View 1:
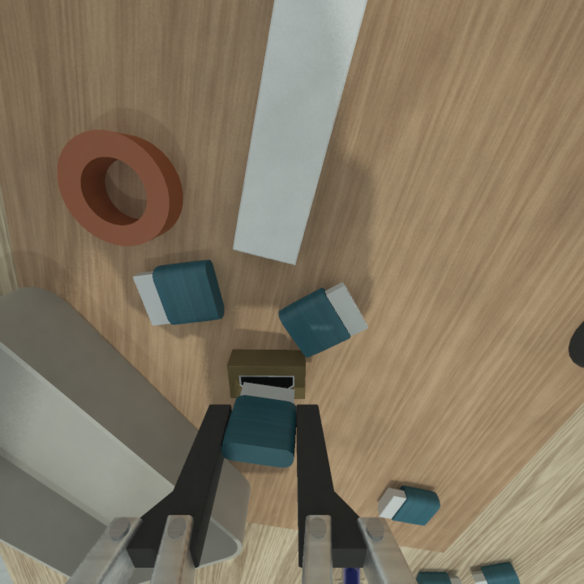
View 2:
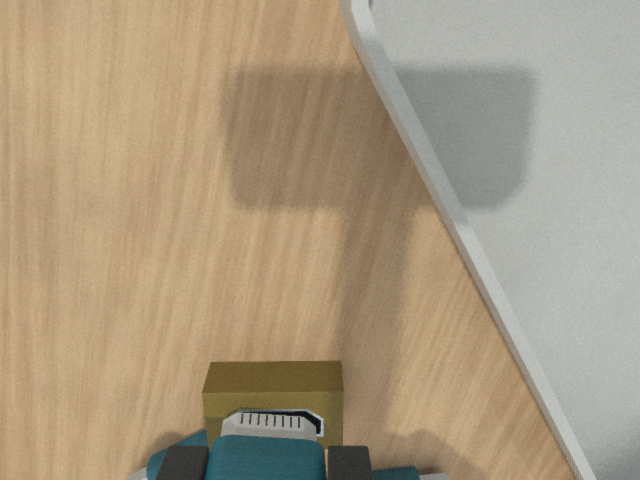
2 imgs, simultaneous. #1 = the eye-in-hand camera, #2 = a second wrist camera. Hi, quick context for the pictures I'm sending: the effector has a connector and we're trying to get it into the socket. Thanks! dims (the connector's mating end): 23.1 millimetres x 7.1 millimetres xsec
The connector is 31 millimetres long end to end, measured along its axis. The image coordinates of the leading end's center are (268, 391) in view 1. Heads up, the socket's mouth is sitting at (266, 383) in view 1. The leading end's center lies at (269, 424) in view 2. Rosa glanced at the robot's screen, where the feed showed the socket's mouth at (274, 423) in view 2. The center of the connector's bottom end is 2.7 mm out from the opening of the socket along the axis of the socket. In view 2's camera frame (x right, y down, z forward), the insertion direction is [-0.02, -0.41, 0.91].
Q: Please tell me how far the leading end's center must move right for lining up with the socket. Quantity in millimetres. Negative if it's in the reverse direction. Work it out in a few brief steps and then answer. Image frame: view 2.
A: Leading end at (269, 424), socket at (274, 423)
Gap along the axis ≈ 2.7 mm
Pushed straight in, it lands at (270, 416)
Its miss has a component of 4.5 px left
Scale that way ≈ 3.91 px/mm
Offset = 4.5 / 3.91 = 1.2 mm
So: 1.2

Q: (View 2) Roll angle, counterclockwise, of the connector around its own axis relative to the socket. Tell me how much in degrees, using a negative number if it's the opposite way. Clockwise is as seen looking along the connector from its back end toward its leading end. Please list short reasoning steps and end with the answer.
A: Across its leading end, its midline runs from (223, 421) to (315, 427)
Matched to the socket, that would run from (223, 426) to (315, 423)
So it's rolled about 8° clockwise
So: -8

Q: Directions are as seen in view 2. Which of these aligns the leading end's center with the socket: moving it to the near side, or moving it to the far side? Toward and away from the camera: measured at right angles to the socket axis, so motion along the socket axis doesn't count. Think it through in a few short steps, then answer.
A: View 2: leading end at (269, 424), socket at (274, 423)
View 1: leading end at (268, 391), socket at (266, 383)
Let g be the gap along the axis, d the offset away from view 2's camera, and s the offset to the right in view 2
s ≈ -1.2 mm
In view 2 it looks 0.5 mm out along the axis: 0.7 g + 0.71 d = 0.5
In view 1 it looks 3.3 mm out along the axis: 0.69 g - 0.73 d + 0.02 s = 3.3
Solving: g = 2.7 mm, d = -2.0 mm
So: Far side
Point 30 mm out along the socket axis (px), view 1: (258, 442)
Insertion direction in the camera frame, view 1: [0.02, -0.41, 0.91]
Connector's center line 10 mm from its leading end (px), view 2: (267, 456)
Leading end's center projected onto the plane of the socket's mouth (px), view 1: (269, 387)

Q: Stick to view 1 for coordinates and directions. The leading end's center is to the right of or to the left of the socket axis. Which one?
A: Right

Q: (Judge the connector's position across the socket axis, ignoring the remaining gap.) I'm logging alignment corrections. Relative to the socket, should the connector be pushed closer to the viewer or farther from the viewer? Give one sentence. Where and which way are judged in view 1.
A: It should be pushed closer to the viewer.

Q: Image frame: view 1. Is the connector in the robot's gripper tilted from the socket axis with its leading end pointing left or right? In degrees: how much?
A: Right, 2°

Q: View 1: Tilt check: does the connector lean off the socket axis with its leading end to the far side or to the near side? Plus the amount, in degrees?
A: 0°
